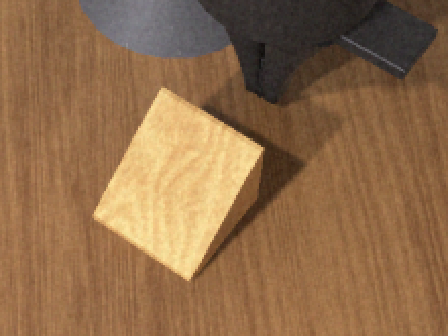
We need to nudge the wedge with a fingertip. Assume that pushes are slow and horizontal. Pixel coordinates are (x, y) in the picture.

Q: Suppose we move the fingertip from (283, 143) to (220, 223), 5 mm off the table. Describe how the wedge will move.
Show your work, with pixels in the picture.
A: In the picture, it goes mostly down.
The center of mass is at (185, 179). Projected to the push's height, it's at (185, 190).
The push's line passes right of the center of mass.
Pushing down, right of the center of mass, turns it clockwise.
Answer: It slides, and turns clockwise by about 45° (seen from above).
